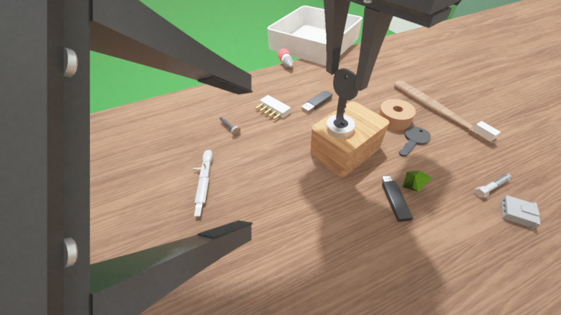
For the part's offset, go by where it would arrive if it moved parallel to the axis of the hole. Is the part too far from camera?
No
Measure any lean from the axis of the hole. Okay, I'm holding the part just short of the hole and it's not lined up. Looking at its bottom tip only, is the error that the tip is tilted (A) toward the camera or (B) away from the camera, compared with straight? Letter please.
A
